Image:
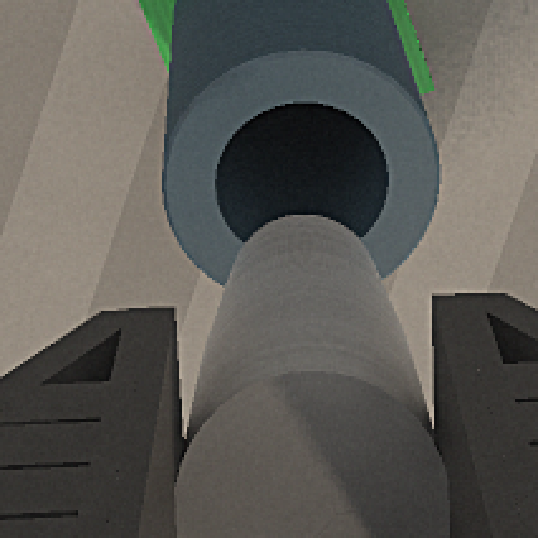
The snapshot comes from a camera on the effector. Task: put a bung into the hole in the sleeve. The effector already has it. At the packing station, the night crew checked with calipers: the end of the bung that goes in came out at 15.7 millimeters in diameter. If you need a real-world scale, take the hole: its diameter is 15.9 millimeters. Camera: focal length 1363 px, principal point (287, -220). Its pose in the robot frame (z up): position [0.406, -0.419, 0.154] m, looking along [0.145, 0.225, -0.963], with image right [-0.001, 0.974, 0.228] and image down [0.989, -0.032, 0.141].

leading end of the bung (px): (303, 288)
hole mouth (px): (302, 183)
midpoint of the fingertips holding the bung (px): (308, 423)
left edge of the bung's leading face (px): (230, 298)
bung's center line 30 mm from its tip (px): (310, 465)
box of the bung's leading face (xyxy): [229, 214, 378, 363]
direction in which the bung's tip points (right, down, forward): [0.00, 0.00, 1.00]
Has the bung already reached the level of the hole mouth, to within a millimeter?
no
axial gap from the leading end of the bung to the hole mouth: 8.8 mm
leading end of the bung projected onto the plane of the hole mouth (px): (297, 233)
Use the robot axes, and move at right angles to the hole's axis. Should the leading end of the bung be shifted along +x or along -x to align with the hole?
-x
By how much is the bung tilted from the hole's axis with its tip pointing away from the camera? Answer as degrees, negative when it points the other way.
12
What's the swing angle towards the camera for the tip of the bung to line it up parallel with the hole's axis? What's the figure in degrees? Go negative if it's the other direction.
12
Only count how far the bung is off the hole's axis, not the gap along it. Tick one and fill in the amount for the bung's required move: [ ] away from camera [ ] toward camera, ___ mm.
Toward camera, 5.0 mm
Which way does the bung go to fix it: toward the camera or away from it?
Toward the camera, 5.0 mm.
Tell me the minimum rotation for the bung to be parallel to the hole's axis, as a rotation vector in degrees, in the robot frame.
[-3, 12, 2]
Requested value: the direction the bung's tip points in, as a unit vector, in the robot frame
[0.14, 0.22, -0.96]
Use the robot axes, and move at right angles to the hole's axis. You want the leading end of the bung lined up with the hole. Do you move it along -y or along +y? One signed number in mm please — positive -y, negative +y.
-0.4
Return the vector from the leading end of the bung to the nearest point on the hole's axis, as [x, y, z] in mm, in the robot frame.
[-5.1, 0.4, 0.4]
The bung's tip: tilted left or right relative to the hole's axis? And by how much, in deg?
right, 2 degrees
